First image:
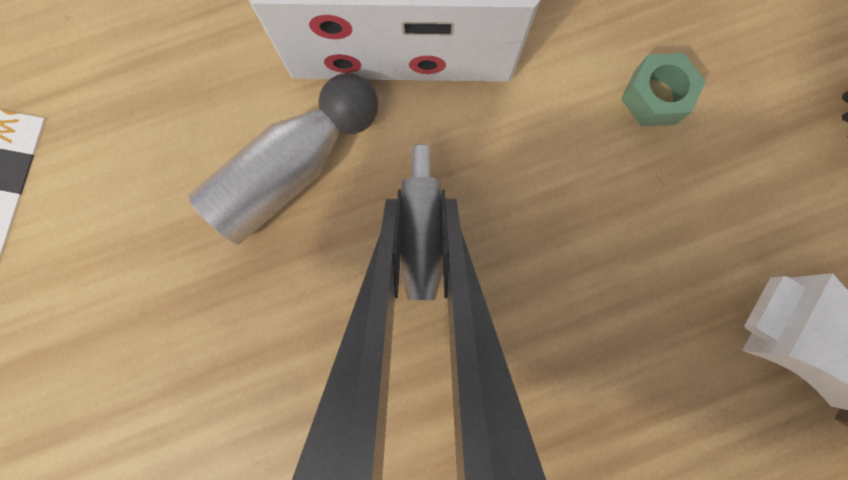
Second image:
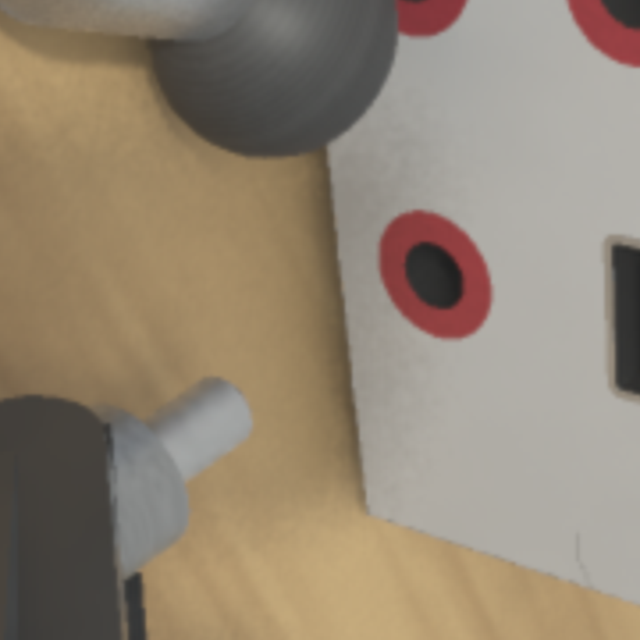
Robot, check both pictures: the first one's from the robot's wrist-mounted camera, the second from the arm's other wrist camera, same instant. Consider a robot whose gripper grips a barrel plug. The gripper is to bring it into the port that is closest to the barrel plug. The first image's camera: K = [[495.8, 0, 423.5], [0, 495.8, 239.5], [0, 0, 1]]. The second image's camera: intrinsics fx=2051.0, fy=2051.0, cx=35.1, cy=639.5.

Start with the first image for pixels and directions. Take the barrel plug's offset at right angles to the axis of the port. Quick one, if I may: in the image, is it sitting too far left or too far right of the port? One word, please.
left
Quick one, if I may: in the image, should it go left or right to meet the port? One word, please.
right
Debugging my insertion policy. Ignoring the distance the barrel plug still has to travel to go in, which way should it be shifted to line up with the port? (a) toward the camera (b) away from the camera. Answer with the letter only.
b
